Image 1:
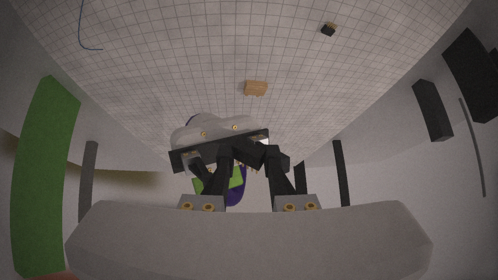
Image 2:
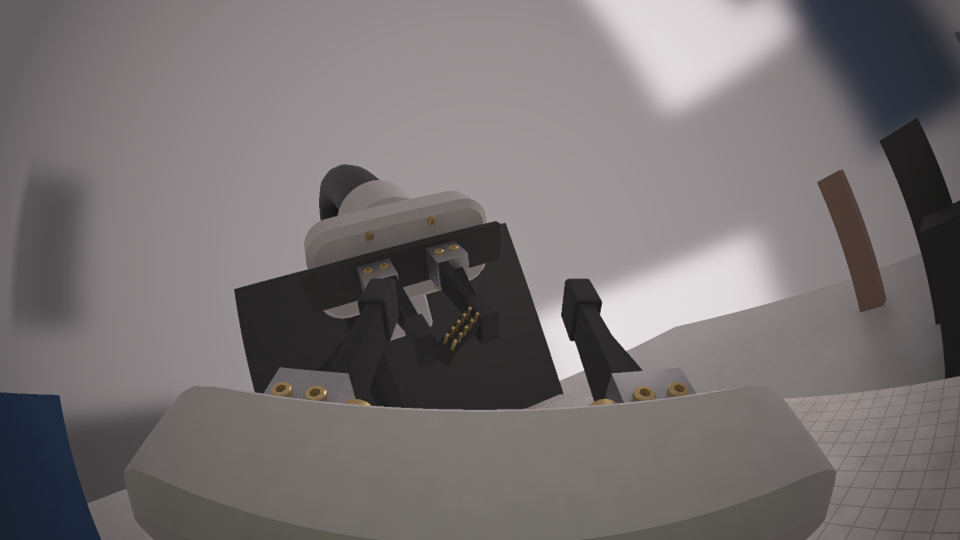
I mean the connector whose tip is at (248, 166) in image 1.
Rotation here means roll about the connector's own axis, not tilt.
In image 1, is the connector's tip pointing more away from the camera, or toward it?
away
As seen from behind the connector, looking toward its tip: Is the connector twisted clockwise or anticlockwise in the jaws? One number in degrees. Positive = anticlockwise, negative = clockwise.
-30
